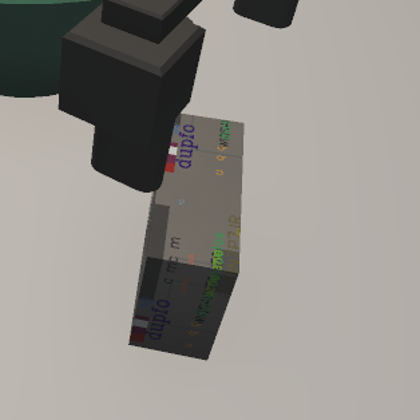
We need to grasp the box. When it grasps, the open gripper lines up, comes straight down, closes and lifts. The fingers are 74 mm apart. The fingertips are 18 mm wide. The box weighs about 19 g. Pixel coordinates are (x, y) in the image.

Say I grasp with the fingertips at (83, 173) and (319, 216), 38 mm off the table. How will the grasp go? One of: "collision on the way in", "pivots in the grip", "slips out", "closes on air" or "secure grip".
secure grip
